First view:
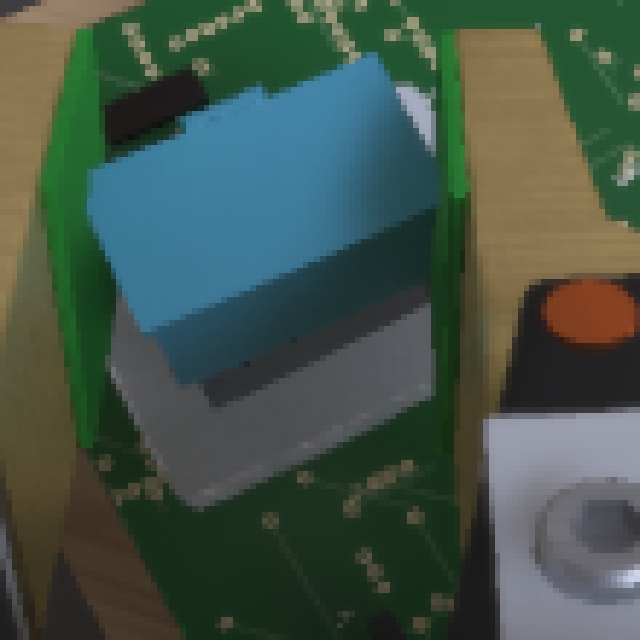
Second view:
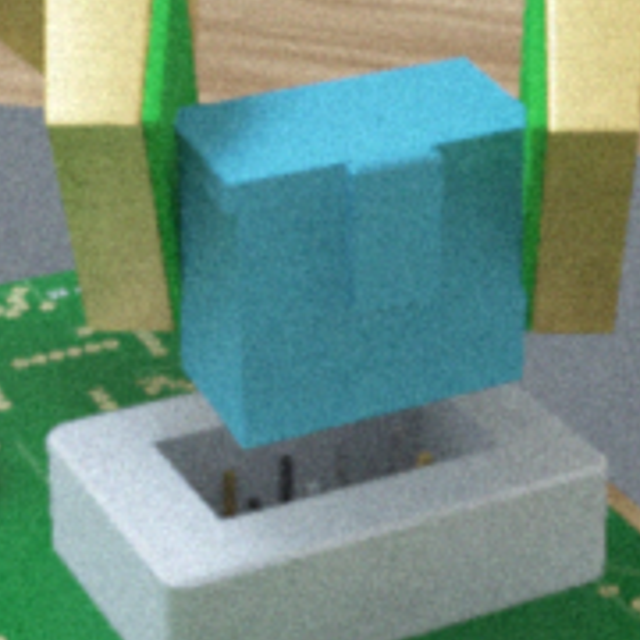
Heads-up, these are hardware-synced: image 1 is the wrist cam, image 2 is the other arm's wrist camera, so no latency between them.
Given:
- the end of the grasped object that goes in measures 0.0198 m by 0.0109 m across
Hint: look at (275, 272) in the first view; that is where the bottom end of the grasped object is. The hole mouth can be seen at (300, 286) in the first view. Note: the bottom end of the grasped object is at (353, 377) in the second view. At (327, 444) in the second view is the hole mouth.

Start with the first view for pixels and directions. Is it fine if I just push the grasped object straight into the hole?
Not yet. Tilt the grasped object's back end 4° toward the bottom of the picture, pivoting on its leading end. Roll it 2° anticlockwise, as seen from its back end. Shift the grasped object 2 mm to the right. Then guide it straight in.
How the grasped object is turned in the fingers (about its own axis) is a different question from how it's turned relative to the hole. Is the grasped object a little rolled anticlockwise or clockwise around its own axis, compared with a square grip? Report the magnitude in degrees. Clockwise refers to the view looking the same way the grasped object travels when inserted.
anticlockwise, 26°
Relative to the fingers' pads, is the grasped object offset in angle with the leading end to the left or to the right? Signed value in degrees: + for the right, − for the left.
0
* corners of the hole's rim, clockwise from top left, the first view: (144, 279), (383, 164), (457, 288), (213, 410)
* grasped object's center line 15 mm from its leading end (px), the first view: (265, 210)
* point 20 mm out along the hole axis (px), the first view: (293, 223)
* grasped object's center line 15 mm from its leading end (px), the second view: (353, 175)
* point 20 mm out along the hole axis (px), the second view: (325, 169)
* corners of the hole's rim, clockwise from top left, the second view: (150, 442), (422, 375), (503, 446), (220, 521)
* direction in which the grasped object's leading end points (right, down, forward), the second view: [-0.05, 0.91, 0.41]
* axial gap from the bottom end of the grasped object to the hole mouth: 5 mm
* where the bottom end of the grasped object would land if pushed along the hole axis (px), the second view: (353, 444)
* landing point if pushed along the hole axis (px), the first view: (277, 286)
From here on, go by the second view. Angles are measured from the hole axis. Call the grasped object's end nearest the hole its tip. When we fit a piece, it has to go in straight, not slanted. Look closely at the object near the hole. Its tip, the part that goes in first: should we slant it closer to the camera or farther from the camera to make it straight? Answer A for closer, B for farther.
A
